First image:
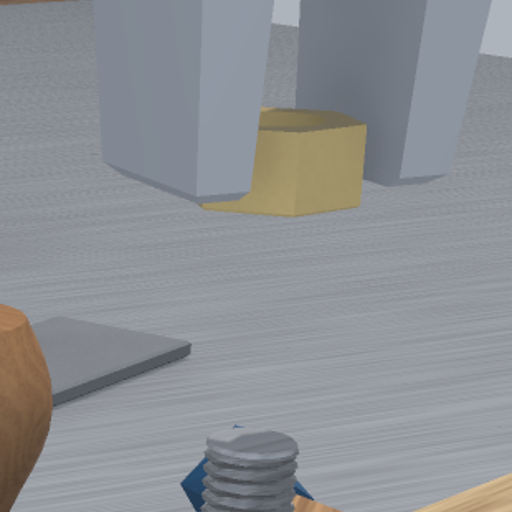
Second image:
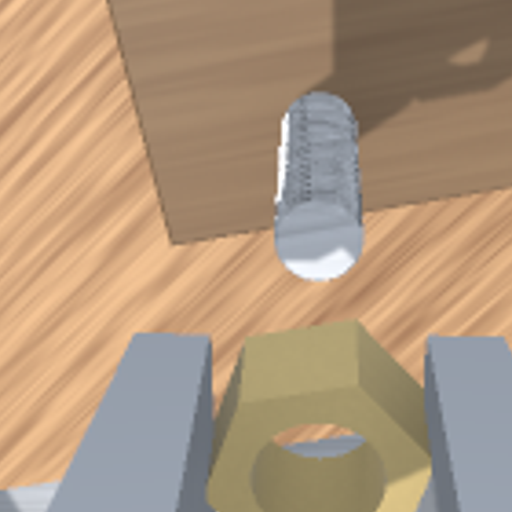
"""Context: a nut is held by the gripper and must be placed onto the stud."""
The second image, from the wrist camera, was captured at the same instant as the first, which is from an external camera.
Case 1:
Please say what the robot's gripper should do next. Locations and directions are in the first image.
It's lined up and straight, so guide it straight on.
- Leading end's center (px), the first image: (268, 200)
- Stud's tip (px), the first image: (252, 440)
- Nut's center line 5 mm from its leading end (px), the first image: (271, 152)
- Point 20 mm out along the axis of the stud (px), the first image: (264, 258)
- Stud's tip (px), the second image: (318, 243)
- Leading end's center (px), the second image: (319, 406)
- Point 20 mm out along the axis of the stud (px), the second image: (318, 361)
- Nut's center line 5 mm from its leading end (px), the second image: (318, 448)
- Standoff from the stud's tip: 26 mm
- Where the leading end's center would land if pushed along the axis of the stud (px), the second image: (319, 241)
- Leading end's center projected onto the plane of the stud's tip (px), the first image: (252, 441)
